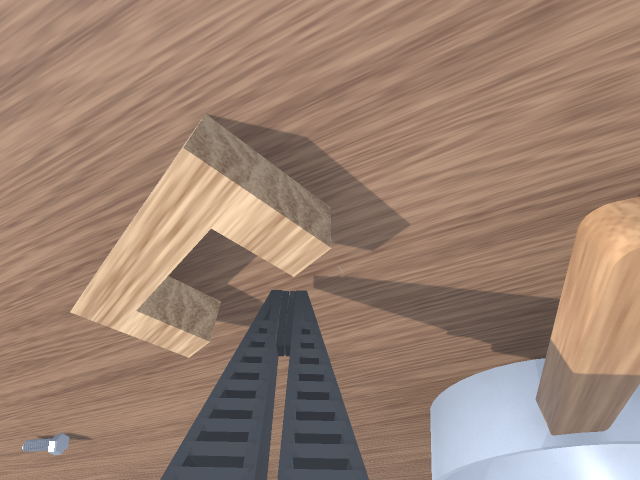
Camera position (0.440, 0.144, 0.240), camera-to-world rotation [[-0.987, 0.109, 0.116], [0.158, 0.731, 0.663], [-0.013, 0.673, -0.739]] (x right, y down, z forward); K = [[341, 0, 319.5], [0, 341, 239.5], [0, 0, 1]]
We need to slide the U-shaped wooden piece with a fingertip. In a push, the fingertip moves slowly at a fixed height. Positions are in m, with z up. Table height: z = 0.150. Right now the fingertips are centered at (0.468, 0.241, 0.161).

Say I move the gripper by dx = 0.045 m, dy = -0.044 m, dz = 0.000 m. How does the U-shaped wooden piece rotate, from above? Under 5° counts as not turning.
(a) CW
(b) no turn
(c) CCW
c

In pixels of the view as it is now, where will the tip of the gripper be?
(111, 219)

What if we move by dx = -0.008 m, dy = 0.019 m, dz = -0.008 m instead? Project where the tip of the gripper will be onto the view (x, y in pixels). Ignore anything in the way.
(318, 308)

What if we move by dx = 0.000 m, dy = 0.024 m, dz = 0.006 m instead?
(301, 344)

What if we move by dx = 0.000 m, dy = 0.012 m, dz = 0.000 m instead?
(297, 315)

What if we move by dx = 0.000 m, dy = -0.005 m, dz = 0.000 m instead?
(286, 287)

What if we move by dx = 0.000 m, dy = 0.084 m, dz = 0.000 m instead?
(324, 394)
